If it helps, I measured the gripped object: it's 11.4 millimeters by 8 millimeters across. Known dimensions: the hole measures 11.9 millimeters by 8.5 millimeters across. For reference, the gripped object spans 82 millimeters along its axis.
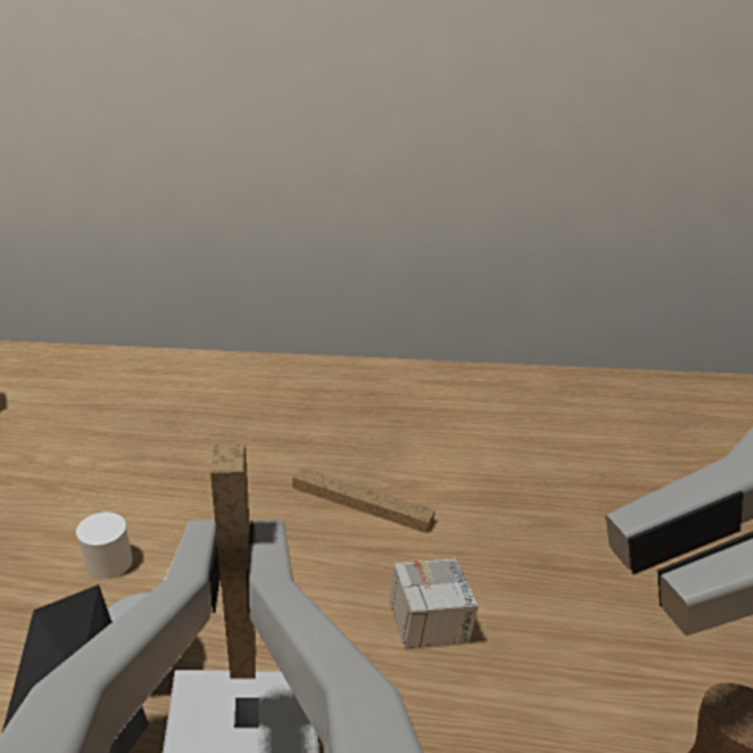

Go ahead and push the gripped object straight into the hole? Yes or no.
Yes. It's lined up and straight, so guide it straight in.
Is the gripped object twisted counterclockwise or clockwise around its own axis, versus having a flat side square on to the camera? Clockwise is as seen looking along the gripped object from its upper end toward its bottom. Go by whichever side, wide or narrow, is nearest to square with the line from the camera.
clockwise
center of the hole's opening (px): (246, 712)
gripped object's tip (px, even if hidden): (243, 665)
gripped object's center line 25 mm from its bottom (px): (239, 613)
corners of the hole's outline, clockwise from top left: (235, 697), (259, 697), (258, 728), (233, 727)
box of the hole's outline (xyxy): [233, 697, 259, 728]
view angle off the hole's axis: 33°
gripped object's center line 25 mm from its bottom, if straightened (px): (240, 613)
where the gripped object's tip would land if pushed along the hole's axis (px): (246, 712)
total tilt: 0°
